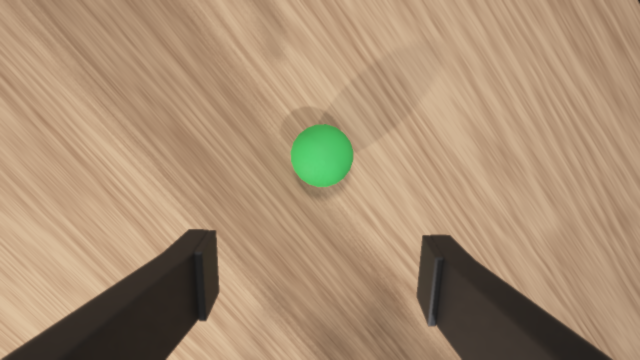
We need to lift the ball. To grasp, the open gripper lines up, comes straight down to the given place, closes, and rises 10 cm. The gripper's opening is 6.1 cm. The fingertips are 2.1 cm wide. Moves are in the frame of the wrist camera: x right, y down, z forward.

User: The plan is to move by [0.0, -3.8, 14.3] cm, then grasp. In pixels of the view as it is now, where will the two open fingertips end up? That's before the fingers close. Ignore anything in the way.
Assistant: [272, 160] and [365, 162]

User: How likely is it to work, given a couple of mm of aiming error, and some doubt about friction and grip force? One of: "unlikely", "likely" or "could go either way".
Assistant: could go either way
